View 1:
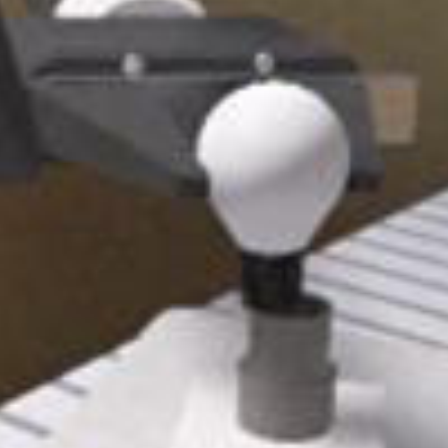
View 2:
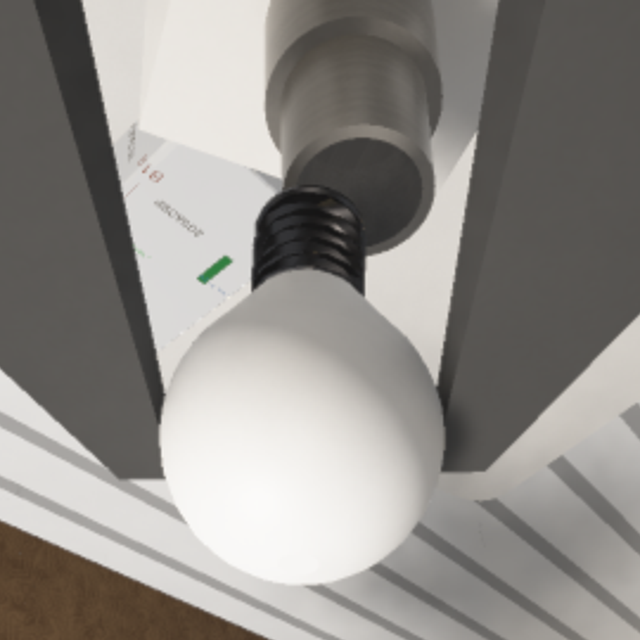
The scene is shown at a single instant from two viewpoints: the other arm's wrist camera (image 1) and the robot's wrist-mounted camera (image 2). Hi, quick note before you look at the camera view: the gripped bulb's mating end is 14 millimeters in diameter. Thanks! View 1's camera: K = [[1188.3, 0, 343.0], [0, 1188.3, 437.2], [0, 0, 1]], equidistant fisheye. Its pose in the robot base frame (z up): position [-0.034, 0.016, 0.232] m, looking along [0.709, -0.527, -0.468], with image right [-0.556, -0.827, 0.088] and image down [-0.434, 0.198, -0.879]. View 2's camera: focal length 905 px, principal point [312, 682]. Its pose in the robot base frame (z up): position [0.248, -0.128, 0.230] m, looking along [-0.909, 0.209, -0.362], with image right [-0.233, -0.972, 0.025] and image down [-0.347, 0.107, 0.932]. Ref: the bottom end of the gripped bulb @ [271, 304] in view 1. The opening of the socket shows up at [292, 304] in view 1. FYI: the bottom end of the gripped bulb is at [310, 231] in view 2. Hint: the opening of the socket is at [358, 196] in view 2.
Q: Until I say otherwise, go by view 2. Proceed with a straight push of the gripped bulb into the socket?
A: Not yet. Swing the gripped bulb's back end 3 deg right, pivoting on its leading end. Move the gripped bulb 6.1 mm right and 3.0 mm to the near side. Then push it straight in.
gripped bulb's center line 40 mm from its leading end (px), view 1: [273, 120]
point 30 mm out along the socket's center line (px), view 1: [303, 172]
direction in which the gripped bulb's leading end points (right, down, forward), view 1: [-0.03, 0.89, 0.46]
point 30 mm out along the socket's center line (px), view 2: [370, 399]
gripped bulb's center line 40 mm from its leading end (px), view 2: [300, 504]
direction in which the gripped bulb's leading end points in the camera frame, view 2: [0.03, -0.92, 0.39]
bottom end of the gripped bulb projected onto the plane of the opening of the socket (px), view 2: [309, 220]
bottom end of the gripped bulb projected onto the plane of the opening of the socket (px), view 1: [271, 311]

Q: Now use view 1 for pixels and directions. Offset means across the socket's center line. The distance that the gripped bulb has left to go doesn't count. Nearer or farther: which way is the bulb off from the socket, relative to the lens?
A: Nearer

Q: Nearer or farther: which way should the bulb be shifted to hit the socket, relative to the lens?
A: Farther
